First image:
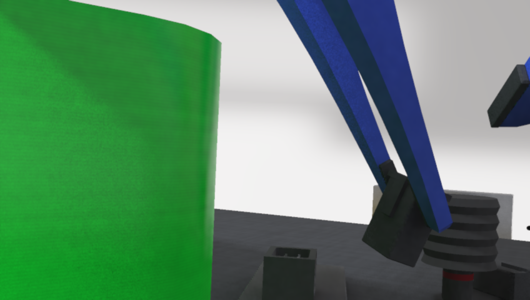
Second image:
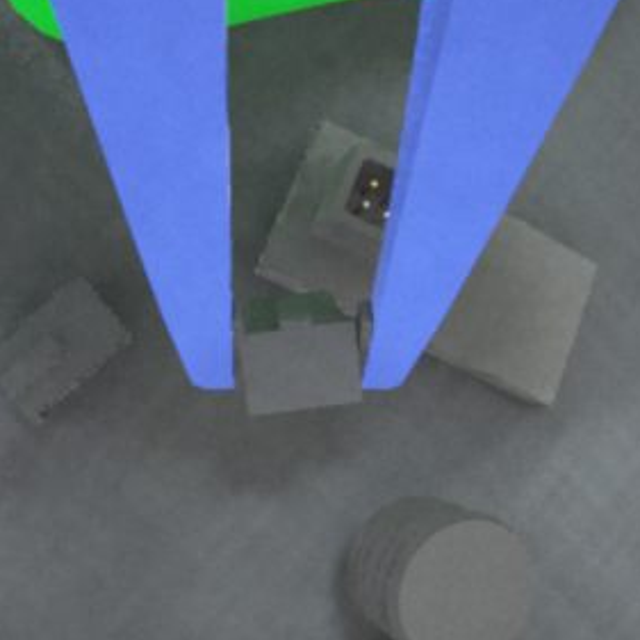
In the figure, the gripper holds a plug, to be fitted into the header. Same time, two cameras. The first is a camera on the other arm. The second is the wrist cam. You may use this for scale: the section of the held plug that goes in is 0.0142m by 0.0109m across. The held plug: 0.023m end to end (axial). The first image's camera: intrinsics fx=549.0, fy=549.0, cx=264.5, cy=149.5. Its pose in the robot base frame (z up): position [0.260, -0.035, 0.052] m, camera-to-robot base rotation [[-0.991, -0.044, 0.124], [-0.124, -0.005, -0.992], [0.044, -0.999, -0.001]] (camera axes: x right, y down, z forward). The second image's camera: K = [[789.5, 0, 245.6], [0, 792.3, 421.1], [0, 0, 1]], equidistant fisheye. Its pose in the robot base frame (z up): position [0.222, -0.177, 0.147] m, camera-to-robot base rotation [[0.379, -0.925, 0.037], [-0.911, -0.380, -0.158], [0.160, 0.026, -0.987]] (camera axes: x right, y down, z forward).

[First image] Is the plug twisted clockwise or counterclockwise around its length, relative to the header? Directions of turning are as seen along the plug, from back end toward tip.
counterclockwise

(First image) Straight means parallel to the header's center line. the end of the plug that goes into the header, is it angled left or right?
left

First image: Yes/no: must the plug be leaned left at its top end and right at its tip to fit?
yes

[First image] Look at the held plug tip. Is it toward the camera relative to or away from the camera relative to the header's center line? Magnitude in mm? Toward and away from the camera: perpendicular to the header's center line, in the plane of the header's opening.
toward, 7.9 mm

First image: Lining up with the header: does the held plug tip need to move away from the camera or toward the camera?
away

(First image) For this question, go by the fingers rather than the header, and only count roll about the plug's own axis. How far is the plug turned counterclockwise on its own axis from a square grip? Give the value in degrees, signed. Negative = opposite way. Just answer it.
+8

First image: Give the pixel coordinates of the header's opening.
(291, 252)

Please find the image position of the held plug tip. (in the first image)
(387, 253)

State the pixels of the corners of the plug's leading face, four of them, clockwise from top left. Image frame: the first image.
(359, 239), (386, 249), (415, 268), (387, 258)

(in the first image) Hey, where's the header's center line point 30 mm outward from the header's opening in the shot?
(295, 156)

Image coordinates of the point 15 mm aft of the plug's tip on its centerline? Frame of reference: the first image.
(408, 206)

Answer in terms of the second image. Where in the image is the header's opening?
(390, 200)

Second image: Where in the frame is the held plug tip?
(291, 326)

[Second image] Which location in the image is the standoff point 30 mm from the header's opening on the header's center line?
(461, 150)

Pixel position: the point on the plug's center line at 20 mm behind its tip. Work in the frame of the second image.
(299, 362)

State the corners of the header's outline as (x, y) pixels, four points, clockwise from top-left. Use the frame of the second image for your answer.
(365, 155), (436, 191), (416, 246), (342, 210)

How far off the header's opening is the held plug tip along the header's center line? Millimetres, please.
3.0 mm

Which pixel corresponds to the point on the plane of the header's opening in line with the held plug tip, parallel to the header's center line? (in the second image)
(287, 328)

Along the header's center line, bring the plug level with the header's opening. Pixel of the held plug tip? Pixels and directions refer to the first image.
(386, 264)
